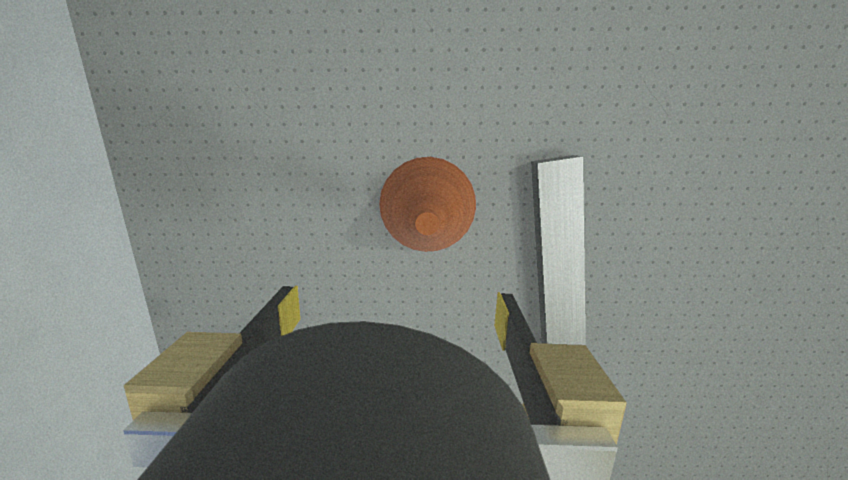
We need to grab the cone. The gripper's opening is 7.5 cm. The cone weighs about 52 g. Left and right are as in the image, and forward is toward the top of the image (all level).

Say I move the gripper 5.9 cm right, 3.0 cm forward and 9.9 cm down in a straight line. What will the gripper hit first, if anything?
The cone
